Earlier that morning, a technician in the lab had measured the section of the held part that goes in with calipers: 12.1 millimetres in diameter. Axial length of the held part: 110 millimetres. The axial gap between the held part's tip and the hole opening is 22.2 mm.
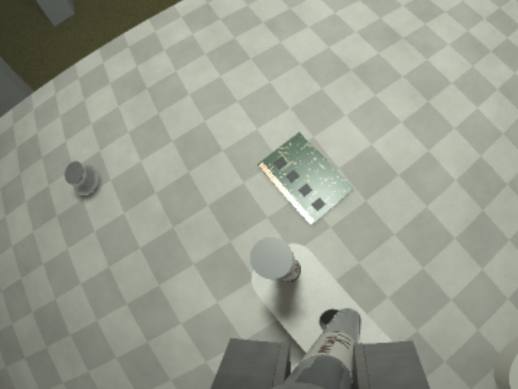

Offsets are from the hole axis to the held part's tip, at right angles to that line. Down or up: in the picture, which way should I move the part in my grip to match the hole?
down
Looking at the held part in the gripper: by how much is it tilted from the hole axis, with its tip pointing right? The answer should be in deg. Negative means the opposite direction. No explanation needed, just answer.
7
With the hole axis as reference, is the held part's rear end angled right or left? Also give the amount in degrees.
7° left
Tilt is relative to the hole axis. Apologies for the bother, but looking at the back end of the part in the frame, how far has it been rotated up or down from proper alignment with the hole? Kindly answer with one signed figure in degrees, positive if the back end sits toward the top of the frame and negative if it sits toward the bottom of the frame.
-5°
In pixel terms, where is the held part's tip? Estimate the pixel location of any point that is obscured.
(347, 321)
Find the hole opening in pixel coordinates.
(332, 321)
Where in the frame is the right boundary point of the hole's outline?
(345, 321)
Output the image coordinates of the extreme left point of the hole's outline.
(319, 321)
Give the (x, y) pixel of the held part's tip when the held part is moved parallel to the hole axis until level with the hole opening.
(344, 317)
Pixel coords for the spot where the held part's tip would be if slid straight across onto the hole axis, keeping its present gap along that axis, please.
(333, 325)
